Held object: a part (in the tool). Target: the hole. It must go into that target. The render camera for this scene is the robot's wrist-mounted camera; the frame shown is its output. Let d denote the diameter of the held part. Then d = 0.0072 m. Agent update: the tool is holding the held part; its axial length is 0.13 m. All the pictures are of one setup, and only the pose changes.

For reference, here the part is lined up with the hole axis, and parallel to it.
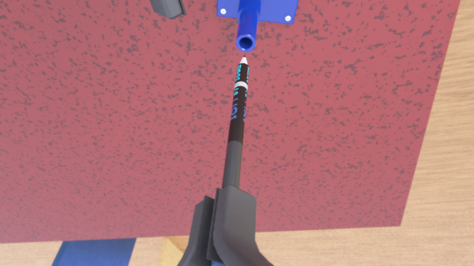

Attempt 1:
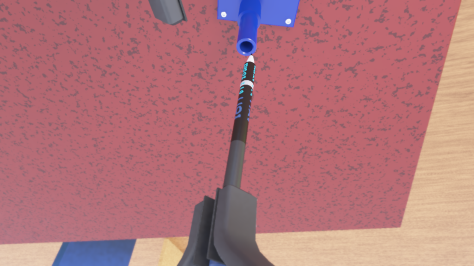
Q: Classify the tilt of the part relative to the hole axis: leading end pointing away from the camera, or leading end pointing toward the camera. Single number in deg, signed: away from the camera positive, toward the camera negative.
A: -0.8
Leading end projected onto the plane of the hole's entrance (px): [252, 43]
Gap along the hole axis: 12.5 mm

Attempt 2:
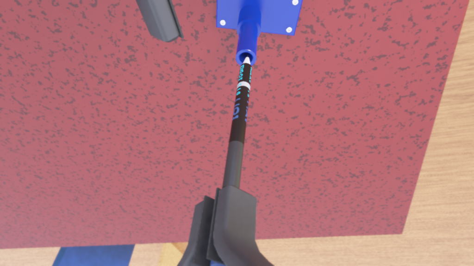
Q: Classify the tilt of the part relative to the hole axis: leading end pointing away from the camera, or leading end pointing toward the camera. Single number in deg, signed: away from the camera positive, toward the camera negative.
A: -0.1
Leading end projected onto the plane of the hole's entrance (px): [247, 54]
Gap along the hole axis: 1.7 mm

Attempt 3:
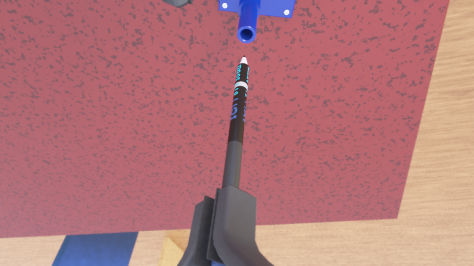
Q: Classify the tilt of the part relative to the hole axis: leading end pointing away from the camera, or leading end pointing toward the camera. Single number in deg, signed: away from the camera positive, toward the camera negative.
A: 0.0
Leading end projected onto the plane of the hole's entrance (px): [246, 32]
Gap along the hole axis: 28.5 mm

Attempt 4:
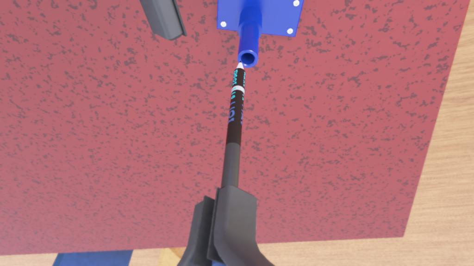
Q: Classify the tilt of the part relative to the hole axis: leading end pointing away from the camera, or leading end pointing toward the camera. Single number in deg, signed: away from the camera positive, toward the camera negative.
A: +1.3
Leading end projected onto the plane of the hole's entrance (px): [240, 61]
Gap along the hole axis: 0.2 mm

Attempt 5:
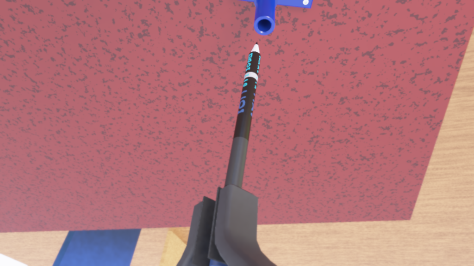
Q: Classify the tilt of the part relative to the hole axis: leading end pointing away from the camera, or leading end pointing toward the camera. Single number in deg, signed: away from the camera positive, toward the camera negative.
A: -3.8
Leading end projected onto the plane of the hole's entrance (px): [258, 28]
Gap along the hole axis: 16.7 mm

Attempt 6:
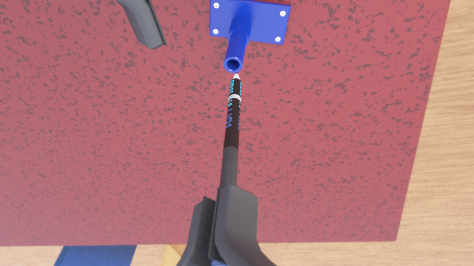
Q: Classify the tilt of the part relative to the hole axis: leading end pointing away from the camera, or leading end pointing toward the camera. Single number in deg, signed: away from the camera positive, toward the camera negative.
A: +5.7
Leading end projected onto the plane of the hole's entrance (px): [238, 63]
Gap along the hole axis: 10.8 mm

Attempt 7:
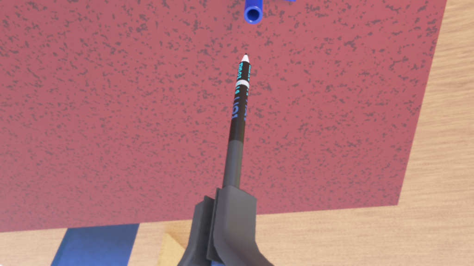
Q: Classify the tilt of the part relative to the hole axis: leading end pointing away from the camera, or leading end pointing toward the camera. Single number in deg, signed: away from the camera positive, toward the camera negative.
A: -0.2
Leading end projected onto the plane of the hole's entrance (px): [248, 20]
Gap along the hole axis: 41.4 mm
